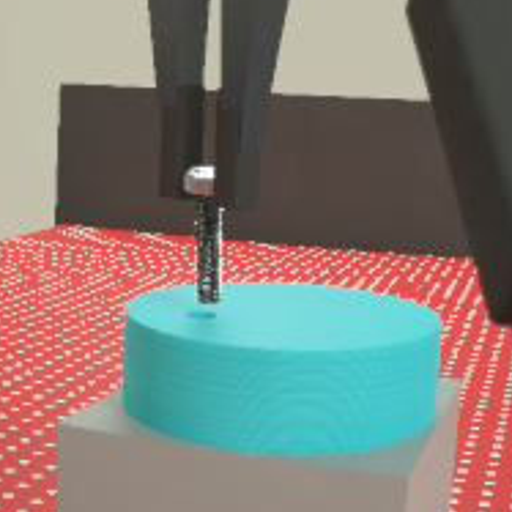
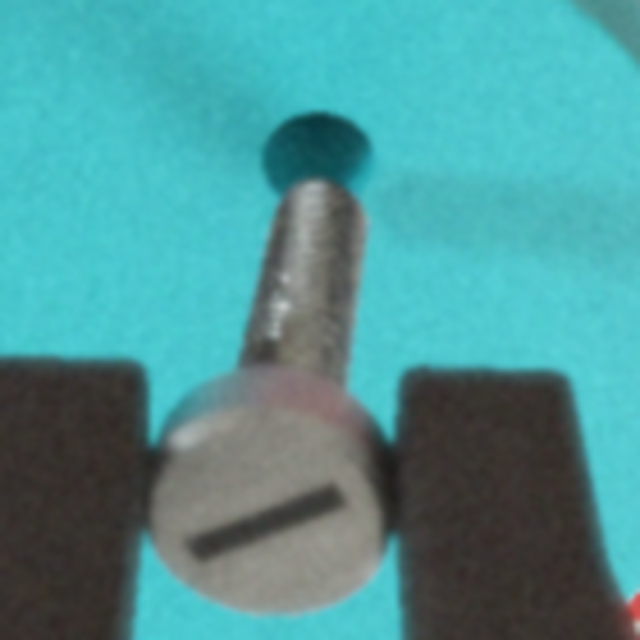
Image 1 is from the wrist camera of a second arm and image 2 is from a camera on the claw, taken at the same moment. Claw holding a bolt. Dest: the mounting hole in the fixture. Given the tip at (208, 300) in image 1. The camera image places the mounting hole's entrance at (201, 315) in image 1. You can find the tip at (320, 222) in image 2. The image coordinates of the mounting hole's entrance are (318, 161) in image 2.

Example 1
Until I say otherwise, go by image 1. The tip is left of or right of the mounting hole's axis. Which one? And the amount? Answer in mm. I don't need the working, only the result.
2 mm right
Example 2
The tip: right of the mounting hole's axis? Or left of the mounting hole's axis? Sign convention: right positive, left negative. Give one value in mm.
2
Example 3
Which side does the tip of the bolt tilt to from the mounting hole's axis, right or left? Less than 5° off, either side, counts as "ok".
ok
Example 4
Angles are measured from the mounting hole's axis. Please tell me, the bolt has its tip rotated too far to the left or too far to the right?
Too far to the right.
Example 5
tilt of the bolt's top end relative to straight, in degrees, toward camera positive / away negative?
+8°
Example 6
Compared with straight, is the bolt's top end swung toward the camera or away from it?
The top end is swung toward the camera.
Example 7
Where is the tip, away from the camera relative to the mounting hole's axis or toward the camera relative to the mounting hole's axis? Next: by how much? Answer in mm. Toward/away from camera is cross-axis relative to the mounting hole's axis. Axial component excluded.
2 mm away
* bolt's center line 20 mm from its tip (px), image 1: (209, 239)
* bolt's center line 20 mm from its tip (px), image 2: (297, 344)
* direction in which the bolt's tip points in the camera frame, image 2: [0.00, -0.60, 0.80]
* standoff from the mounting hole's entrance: 4 mm
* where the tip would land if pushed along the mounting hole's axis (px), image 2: (320, 195)
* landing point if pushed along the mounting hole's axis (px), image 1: (208, 313)
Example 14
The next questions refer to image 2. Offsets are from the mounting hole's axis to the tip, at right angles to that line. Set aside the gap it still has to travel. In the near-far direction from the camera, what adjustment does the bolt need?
Move it nearer the camera.
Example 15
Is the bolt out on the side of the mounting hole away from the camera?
Yes
